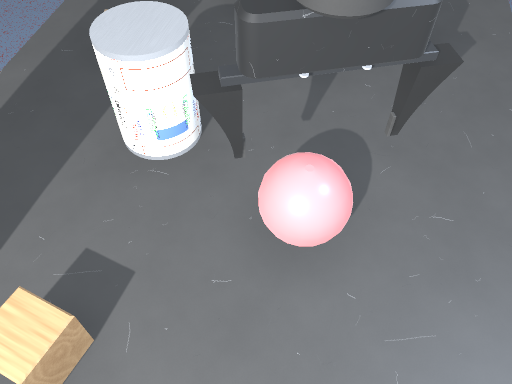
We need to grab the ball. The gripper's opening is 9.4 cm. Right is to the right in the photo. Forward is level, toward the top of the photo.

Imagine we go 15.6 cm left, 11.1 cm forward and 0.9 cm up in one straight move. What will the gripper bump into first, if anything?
The can
